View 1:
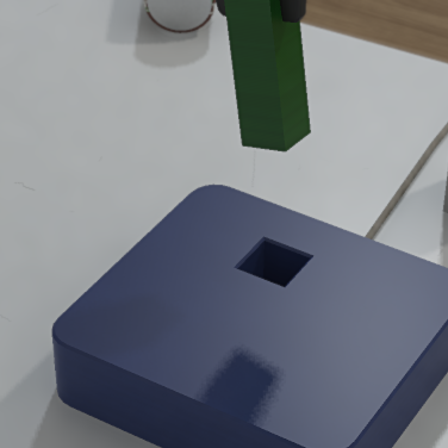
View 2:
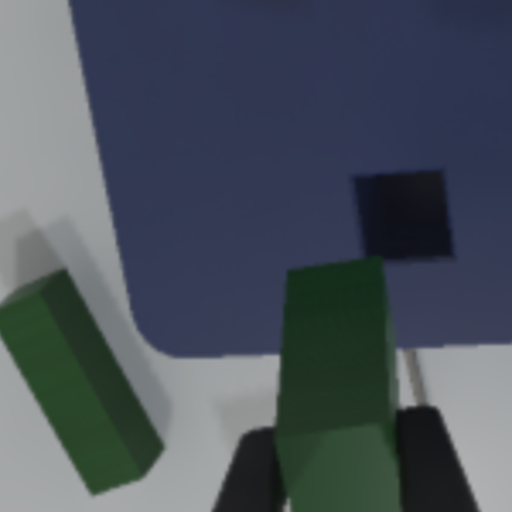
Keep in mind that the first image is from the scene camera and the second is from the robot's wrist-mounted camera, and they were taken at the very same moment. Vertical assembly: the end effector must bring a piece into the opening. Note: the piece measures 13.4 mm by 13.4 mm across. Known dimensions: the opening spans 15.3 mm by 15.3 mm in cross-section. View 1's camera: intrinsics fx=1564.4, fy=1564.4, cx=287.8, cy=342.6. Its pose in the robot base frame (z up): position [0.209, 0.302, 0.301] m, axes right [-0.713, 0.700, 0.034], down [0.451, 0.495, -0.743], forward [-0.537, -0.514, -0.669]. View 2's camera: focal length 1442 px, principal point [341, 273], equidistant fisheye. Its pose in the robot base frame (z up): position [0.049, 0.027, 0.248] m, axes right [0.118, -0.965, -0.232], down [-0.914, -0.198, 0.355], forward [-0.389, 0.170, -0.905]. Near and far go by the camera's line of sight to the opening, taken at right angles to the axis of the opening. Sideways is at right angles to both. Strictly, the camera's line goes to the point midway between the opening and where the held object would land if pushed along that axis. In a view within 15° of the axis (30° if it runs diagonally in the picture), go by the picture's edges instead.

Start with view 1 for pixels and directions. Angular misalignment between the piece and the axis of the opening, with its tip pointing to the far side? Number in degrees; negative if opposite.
-12.0

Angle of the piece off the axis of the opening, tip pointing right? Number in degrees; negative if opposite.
7.7

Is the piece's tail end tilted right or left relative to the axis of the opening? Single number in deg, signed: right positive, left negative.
-7.7

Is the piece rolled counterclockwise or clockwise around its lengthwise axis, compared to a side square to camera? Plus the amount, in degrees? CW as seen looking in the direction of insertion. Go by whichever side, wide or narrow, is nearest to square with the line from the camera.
32.8 degrees clockwise

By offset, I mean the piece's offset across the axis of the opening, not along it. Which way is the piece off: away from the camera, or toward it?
toward
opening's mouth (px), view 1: [274, 261]
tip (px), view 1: [276, 139]
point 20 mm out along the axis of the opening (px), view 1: [276, 204]
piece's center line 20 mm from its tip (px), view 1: [268, 67]
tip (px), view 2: [341, 304]
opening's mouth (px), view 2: [402, 217]
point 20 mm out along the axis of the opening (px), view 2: [377, 258]
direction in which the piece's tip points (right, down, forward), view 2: [0.00, -0.44, 0.90]
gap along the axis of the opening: 42.5 mm
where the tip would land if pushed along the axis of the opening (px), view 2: [400, 209]
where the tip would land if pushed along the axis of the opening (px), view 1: [272, 264]
